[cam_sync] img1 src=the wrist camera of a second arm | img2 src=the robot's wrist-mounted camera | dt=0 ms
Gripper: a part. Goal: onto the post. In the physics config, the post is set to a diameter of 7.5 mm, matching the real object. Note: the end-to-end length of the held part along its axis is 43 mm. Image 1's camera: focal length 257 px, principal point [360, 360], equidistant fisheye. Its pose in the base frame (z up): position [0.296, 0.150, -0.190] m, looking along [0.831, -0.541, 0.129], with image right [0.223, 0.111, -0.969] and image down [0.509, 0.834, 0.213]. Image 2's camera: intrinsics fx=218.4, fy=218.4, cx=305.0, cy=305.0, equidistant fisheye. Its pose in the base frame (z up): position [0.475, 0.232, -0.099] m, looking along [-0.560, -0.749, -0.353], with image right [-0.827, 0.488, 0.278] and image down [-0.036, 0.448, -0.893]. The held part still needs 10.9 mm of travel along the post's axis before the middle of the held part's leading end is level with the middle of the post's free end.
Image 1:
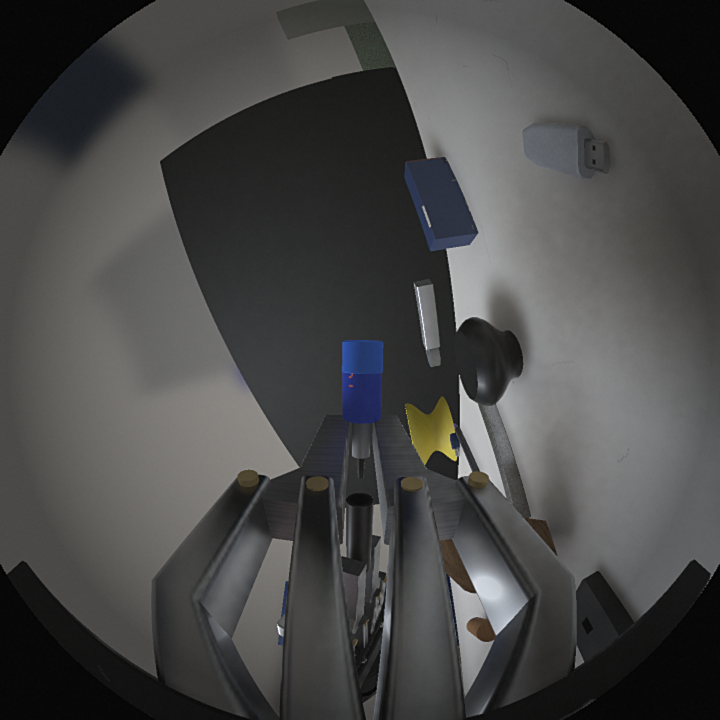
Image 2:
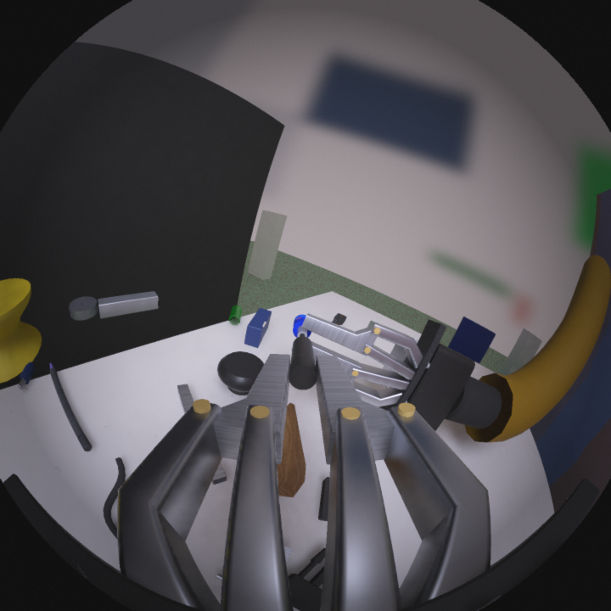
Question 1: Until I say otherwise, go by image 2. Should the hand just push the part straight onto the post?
Yes. It's lined up and straight, so guide it straight on.
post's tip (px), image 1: [360, 477]
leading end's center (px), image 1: [359, 499]
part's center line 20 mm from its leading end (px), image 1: [359, 534]
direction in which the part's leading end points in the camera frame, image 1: [0.02, -1.00, -0.04]
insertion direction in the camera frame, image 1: [0.02, -1.00, -0.04]
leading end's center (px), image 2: [302, 345]
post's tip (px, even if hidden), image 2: [302, 340]
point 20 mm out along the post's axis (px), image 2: [302, 350]
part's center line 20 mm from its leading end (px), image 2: [302, 357]
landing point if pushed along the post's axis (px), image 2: [302, 340]
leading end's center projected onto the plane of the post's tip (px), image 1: [360, 477]
